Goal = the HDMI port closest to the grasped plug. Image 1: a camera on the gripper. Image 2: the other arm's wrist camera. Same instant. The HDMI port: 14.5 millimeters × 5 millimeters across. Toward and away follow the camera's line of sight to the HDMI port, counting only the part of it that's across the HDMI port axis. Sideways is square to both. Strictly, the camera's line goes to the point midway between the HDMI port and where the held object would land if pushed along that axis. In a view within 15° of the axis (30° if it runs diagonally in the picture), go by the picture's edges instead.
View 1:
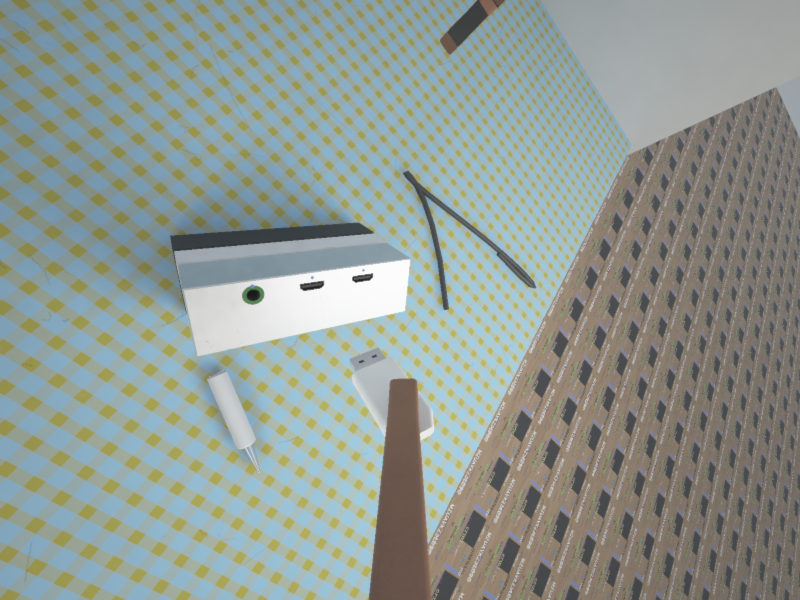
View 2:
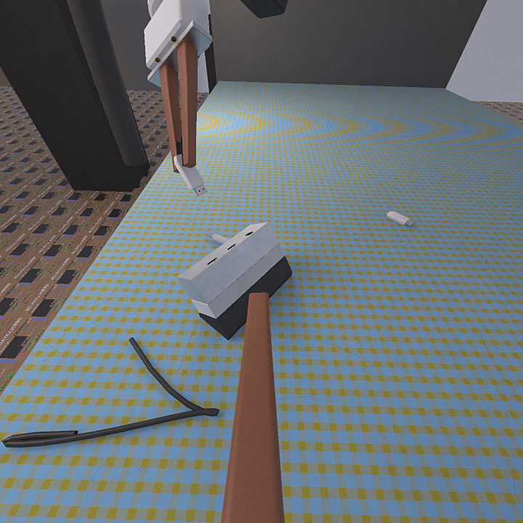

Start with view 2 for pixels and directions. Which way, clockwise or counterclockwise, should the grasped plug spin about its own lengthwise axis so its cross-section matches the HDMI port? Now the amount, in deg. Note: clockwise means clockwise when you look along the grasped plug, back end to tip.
9° clockwise

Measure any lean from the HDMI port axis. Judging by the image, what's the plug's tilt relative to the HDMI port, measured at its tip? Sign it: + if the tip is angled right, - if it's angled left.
4°

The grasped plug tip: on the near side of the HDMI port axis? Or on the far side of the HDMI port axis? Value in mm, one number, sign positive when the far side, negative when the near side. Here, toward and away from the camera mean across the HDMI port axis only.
+4

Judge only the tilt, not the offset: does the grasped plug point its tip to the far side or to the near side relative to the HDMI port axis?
near side

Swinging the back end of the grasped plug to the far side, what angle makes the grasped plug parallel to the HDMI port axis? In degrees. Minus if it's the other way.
-6

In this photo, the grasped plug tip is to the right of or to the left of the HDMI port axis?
left

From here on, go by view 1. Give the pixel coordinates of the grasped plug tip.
(364,356)

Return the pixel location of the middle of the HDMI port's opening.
(312,286)

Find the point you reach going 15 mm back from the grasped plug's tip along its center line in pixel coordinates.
(379,379)

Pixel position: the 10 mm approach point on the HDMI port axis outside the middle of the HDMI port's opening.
(318,293)

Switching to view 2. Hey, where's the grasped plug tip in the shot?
(202,194)

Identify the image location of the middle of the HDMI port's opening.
(231,246)

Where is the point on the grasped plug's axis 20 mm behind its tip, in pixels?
(192,177)

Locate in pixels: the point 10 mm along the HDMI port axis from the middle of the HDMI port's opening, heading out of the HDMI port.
(228,239)

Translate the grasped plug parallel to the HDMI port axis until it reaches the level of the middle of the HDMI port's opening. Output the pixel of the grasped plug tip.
(230,246)

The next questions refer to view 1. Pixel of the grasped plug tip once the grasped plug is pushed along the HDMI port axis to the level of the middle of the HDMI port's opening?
(312,292)

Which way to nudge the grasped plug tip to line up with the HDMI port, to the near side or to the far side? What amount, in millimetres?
3 mm to the near side
